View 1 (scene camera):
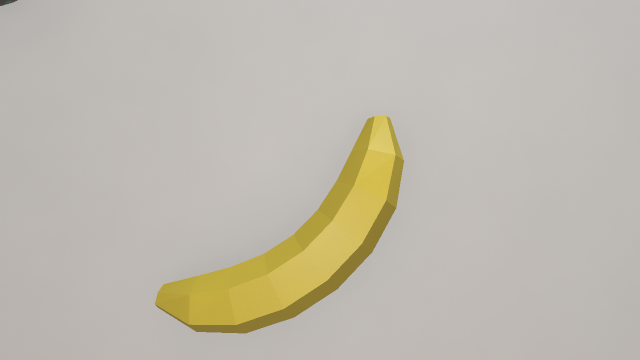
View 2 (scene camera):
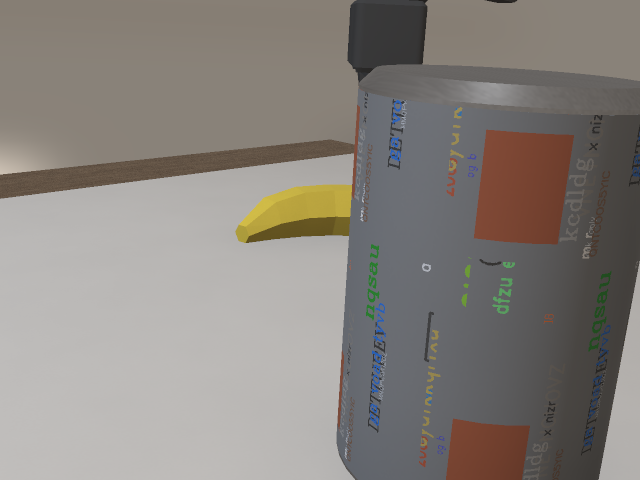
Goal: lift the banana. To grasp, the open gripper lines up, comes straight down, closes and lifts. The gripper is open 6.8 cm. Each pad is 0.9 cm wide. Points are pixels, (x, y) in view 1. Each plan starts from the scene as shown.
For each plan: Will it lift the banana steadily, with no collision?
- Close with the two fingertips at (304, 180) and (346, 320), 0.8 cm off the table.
Yes
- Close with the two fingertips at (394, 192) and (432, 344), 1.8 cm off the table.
No
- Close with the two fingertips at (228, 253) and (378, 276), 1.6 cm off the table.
No
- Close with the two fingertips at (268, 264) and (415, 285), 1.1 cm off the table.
No
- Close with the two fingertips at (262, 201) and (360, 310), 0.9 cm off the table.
Yes
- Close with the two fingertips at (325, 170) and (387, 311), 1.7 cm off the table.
No
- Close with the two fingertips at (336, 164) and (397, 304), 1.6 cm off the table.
No
